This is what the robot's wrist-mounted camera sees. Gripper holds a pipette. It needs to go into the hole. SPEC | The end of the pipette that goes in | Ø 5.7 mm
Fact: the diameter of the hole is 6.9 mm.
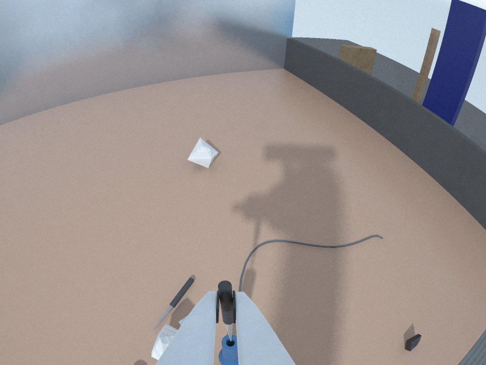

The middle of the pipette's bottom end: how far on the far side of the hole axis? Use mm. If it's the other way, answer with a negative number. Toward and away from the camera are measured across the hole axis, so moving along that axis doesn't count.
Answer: 1
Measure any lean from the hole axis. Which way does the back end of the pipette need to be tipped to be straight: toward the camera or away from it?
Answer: The back end needs to be tipped toward the camera.
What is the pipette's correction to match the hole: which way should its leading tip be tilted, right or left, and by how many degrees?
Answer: Left, 2 degrees
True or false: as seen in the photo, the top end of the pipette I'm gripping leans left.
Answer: True
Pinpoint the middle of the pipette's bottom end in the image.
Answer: (230, 340)
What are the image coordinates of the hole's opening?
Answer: (230, 342)
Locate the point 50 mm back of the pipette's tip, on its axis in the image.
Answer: (227, 313)
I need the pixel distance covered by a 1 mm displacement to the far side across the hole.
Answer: 1.2
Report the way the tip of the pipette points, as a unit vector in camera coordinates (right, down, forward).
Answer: [0.00, 0.80, 0.60]
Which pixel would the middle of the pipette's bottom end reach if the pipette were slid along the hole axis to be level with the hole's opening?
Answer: (230, 341)
